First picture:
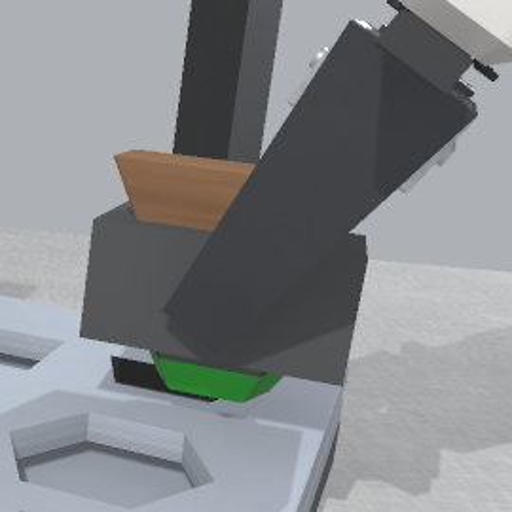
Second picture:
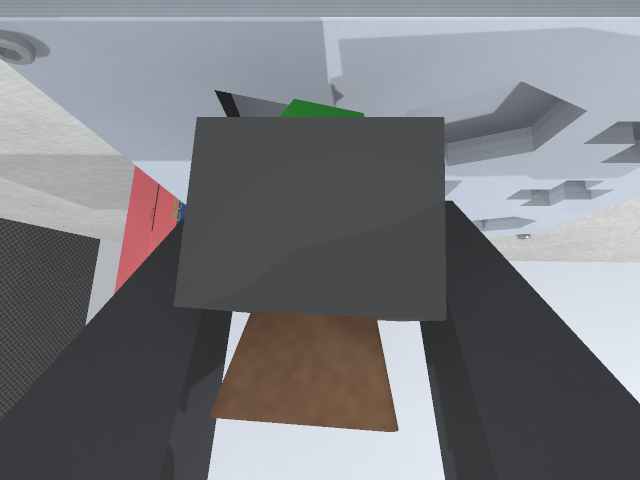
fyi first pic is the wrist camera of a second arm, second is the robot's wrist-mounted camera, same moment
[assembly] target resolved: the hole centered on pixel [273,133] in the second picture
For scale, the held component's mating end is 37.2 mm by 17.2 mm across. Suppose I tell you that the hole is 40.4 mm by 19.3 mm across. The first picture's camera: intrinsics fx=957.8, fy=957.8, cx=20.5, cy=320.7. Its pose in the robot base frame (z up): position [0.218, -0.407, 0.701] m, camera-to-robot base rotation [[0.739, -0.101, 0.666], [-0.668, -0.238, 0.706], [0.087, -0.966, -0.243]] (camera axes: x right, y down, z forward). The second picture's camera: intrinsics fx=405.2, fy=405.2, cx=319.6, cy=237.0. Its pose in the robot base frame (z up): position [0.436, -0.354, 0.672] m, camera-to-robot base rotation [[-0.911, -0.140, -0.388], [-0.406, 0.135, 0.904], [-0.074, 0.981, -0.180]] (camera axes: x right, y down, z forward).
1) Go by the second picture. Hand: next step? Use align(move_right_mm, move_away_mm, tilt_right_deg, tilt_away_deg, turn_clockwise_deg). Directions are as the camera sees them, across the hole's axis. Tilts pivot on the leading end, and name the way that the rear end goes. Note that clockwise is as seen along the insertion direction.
align(-13.8, 13.3, 3, 1, 5)
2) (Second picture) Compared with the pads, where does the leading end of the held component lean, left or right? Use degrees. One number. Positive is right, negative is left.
+3
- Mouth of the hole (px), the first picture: (171, 380)
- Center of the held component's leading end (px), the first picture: (208, 388)
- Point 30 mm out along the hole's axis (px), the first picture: (184, 269)
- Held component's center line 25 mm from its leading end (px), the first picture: (224, 287)
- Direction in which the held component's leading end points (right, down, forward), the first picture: [-0.10, 0.96, 0.27]
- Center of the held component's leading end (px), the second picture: (333, 132)
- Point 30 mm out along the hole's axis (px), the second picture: (270, 252)
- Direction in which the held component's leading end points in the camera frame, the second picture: [0.05, -0.98, 0.20]
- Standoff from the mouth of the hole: 5.7 mm
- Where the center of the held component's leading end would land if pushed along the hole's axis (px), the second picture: (333, 108)
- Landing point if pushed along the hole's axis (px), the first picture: (205, 409)
